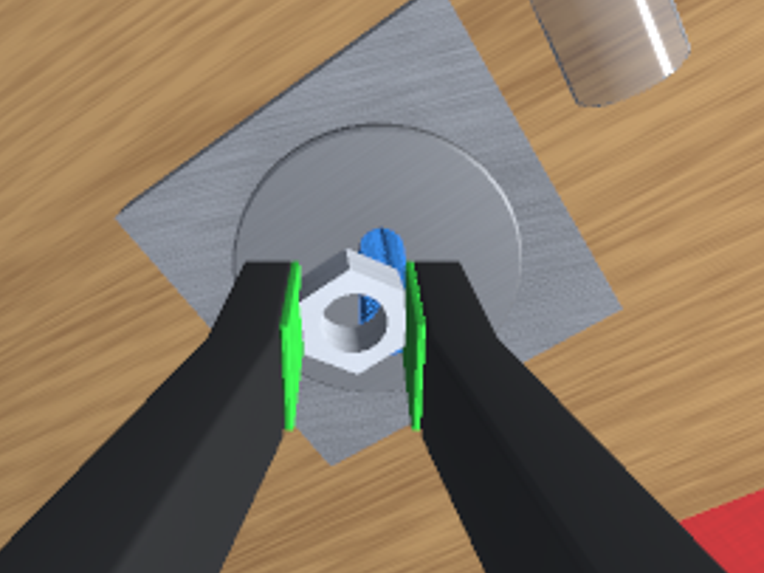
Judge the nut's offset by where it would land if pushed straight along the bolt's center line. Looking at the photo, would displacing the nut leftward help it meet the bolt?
No
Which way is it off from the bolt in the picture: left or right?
Left
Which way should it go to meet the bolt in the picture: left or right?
Right
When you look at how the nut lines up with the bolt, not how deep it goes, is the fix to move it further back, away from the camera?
Yes
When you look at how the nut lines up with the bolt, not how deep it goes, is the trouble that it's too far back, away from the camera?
No
